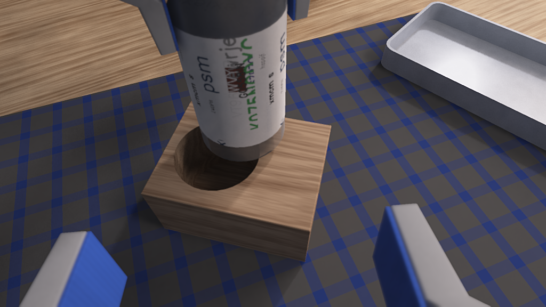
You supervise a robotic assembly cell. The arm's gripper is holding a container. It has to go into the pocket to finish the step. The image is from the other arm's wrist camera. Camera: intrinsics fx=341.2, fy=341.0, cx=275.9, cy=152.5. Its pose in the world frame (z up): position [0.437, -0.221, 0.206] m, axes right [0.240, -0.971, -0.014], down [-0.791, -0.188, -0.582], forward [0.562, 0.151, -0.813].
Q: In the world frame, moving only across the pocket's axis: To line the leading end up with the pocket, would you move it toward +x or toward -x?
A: -x

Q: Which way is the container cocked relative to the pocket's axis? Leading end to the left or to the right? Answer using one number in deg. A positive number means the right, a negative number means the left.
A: 0

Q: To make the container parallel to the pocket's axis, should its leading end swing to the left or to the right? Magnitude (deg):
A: 0°

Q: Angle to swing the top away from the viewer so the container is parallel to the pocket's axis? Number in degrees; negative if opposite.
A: 0

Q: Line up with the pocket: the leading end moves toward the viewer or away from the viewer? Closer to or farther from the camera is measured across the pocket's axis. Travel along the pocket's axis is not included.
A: toward

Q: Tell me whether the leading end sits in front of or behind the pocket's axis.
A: behind

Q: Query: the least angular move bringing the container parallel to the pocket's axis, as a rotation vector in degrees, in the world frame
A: [0, 0, 0]

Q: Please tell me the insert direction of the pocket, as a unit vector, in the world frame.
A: [0.00, 0.00, -1.00]

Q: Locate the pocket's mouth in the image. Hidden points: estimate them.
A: (216, 153)

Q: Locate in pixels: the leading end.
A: (243, 129)

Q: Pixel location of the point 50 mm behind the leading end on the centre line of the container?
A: (234, 60)

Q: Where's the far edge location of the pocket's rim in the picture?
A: (211, 121)

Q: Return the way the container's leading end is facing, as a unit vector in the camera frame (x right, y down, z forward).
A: [0.01, 0.58, 0.81]

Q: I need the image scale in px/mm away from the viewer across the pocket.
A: 1.4

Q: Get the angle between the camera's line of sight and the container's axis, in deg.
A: 40°

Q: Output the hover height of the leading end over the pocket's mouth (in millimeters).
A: 5 mm

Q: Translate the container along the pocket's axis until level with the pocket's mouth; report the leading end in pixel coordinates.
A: (244, 135)
